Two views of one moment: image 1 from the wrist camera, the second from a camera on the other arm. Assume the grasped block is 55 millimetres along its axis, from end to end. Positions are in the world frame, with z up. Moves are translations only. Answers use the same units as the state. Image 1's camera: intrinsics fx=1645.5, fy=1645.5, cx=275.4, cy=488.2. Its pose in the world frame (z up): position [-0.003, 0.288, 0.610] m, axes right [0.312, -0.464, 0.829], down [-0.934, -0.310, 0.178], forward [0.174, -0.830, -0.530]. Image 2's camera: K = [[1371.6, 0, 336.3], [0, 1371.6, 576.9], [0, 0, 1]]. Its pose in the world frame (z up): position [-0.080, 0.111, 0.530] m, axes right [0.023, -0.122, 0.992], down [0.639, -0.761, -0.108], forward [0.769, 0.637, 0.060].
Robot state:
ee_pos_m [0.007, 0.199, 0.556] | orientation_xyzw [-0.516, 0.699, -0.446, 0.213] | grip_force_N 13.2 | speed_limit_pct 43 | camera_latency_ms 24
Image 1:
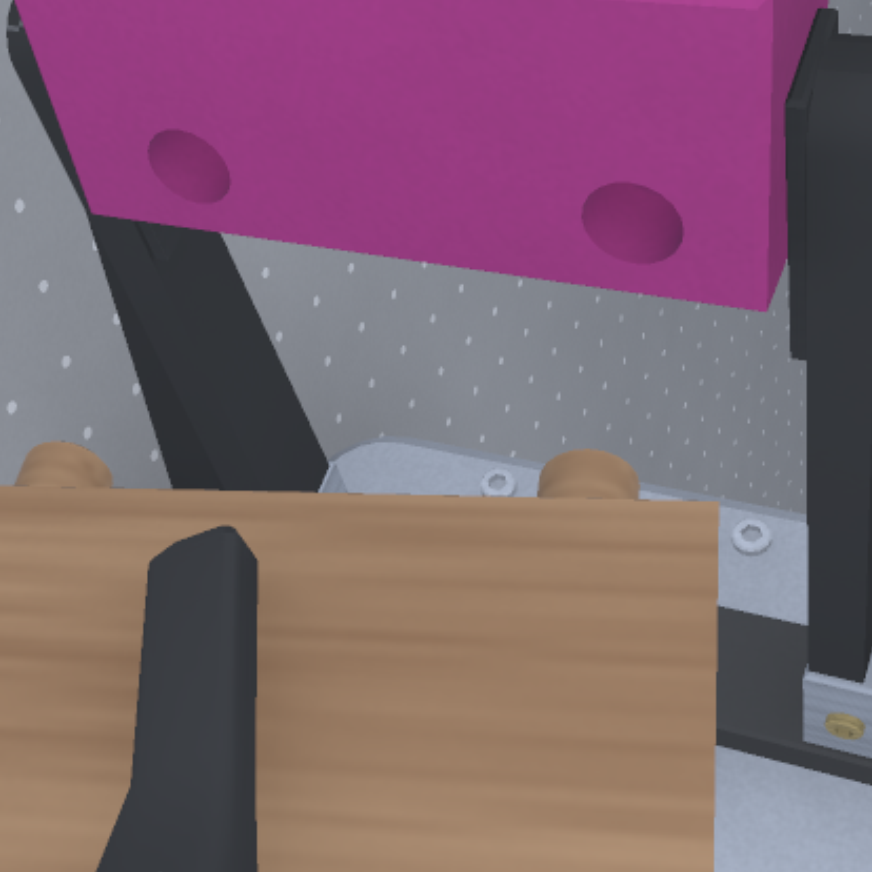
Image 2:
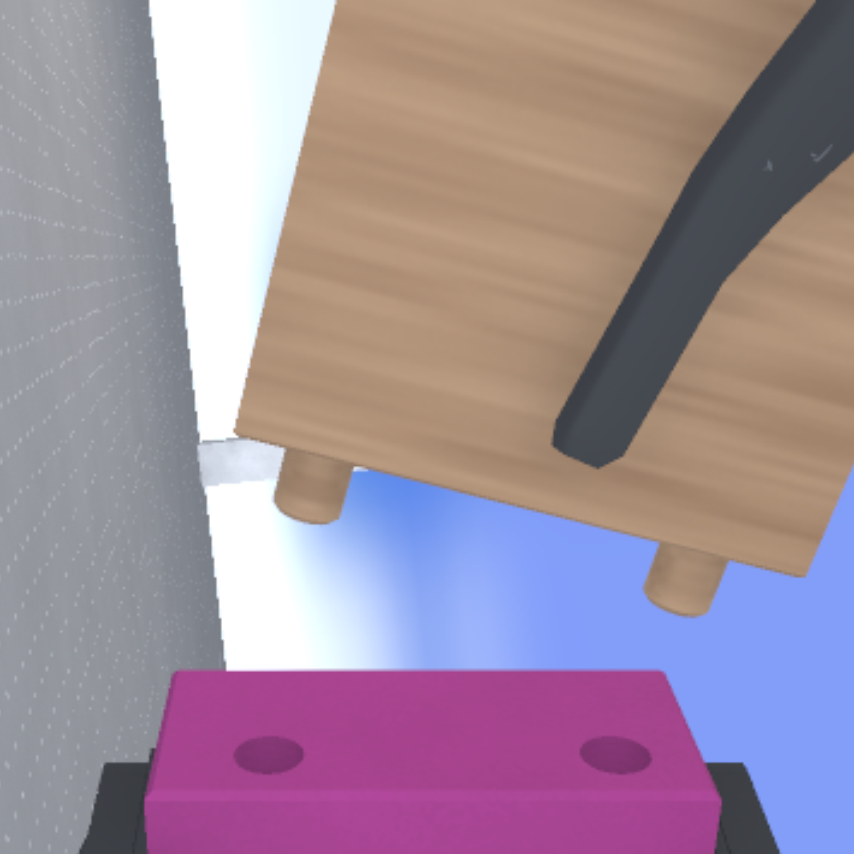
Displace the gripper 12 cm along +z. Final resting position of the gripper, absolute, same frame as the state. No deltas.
[0.007, 0.199, 0.676]
